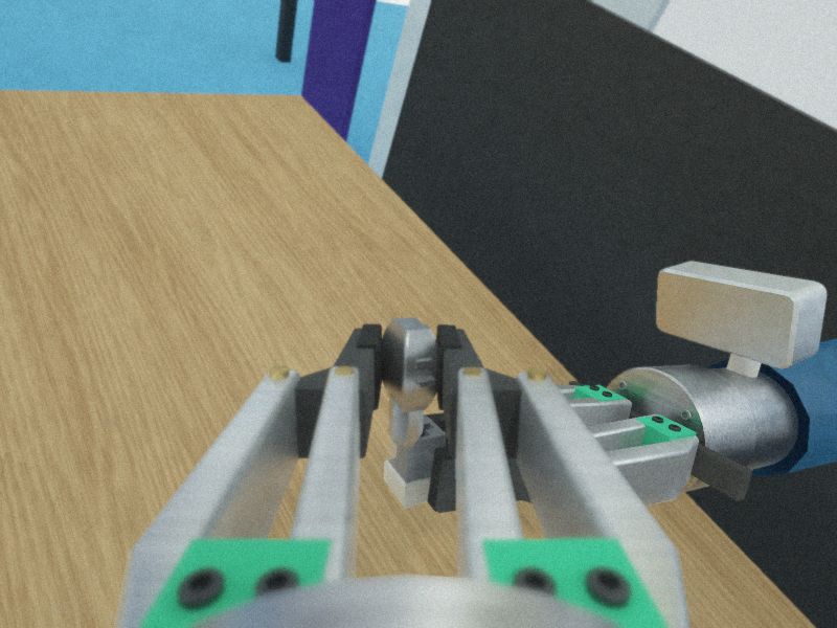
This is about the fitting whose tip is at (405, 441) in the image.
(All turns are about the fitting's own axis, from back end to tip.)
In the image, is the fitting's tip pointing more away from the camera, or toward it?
away
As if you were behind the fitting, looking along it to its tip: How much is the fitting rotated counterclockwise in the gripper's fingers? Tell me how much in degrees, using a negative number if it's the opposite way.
24
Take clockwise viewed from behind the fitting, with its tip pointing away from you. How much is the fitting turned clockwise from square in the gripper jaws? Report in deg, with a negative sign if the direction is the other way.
-24
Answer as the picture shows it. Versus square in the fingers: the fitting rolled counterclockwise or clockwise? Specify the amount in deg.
24 degrees counterclockwise
